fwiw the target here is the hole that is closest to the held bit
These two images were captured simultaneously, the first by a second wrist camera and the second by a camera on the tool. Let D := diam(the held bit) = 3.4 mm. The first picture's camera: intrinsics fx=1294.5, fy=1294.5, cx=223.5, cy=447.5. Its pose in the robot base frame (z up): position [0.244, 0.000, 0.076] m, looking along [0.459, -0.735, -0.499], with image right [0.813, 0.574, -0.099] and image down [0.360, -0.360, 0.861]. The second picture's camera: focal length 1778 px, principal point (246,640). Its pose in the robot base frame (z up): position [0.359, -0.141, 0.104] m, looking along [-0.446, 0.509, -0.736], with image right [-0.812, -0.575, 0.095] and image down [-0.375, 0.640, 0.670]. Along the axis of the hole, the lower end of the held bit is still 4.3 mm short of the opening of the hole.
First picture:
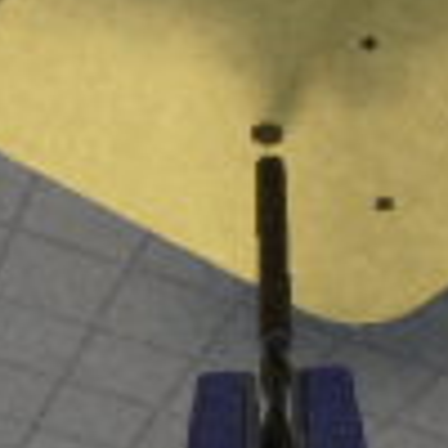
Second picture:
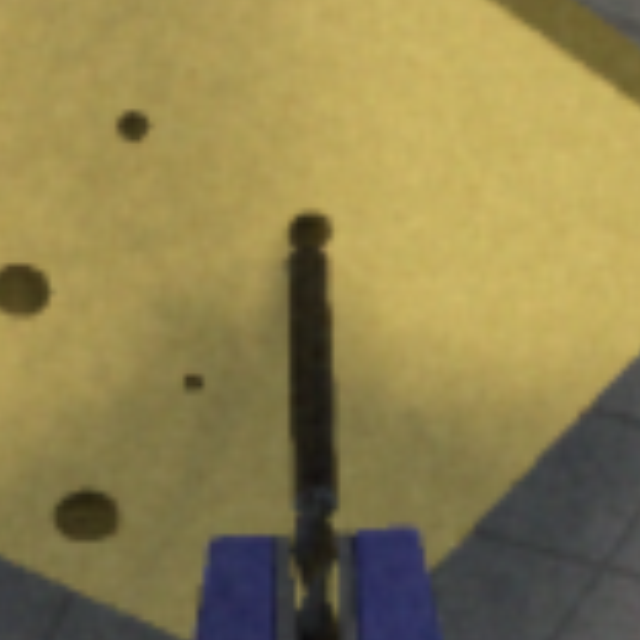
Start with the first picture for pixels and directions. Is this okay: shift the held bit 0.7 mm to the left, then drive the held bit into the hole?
No. Swing the held bit's back end 5° to the left and 9° further from the camera, pivoting on its leading end. Then make that move, and guide it straight in.
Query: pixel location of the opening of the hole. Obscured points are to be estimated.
(267,135)
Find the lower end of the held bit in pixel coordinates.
(270,164)
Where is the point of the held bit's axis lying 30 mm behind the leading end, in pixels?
(276,364)
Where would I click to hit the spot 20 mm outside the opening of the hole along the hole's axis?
(251,276)
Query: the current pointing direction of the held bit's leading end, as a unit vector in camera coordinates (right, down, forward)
[0.00, -0.78, 0.63]
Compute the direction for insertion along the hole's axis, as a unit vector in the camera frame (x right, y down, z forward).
[0.10, -0.86, 0.50]
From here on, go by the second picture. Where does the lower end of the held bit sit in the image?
(308,259)
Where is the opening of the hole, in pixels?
(310,232)
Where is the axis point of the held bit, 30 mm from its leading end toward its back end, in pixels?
(316,533)
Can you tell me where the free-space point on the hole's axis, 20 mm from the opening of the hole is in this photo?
(342,367)
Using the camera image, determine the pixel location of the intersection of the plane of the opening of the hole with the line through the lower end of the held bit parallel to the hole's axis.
(301,232)
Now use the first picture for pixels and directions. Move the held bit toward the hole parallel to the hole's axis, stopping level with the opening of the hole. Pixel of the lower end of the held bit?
(273,135)
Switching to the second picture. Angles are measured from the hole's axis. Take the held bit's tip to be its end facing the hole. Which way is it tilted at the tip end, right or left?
right
